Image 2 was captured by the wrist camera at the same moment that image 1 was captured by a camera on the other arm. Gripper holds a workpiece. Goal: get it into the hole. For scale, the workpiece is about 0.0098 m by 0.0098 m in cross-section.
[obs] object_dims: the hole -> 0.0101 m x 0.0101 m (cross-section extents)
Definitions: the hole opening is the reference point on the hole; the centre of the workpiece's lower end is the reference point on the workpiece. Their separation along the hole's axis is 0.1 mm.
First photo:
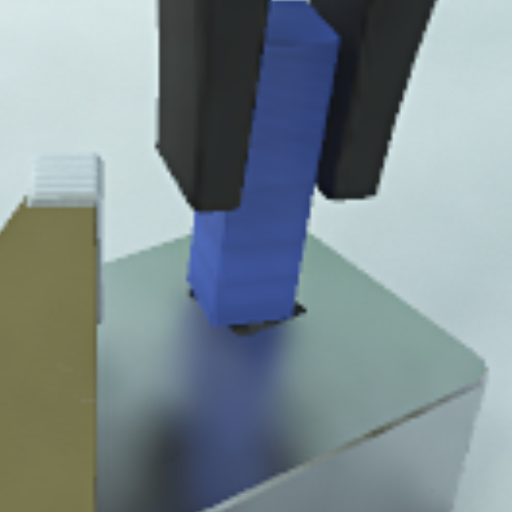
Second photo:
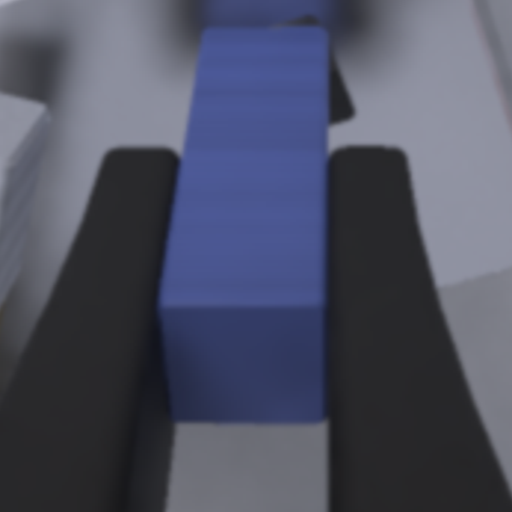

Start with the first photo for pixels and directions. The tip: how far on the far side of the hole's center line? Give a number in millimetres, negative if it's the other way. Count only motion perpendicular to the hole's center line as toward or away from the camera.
0.1

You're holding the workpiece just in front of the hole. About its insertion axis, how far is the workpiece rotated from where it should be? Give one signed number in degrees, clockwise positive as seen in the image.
+19.8°

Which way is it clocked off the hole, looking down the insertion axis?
Clockwise
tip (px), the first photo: (238, 298)
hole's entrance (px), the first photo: (247, 301)
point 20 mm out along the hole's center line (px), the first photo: (270, 148)
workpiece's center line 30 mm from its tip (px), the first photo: (273, 59)
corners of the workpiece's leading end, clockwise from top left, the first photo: (184, 278), (263, 270), (293, 319), (211, 329)
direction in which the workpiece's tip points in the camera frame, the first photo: [-0.08, 0.83, 0.56]
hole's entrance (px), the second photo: (277, 84)
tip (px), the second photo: (266, 80)
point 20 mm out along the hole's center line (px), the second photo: (268, 231)
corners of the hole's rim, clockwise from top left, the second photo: (194, 51), (315, 12), (359, 117), (242, 153)
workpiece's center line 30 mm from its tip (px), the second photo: (247, 320)
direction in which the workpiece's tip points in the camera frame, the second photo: [0.00, -0.62, 0.78]
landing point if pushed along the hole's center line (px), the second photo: (266, 79)
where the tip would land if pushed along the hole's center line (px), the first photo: (238, 300)

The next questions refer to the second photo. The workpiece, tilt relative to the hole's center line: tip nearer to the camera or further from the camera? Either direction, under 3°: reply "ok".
ok

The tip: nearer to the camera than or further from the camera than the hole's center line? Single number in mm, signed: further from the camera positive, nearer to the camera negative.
-0.4
